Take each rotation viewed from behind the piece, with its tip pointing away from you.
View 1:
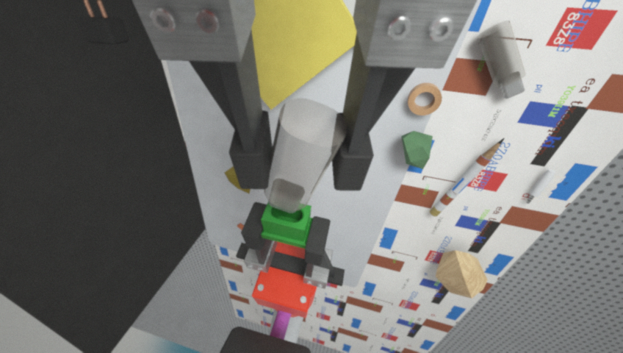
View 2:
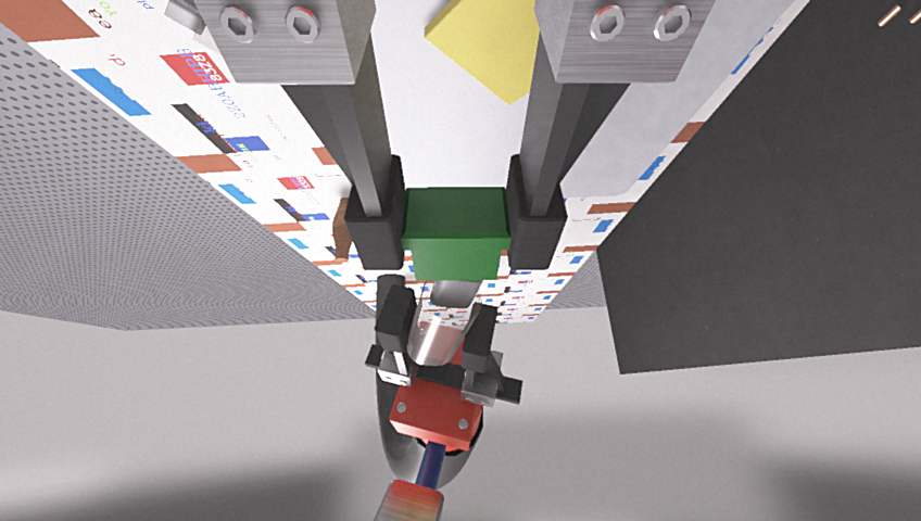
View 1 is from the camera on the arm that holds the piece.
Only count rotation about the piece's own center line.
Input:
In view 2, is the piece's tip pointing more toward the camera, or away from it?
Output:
toward

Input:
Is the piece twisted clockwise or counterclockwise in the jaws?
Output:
clockwise
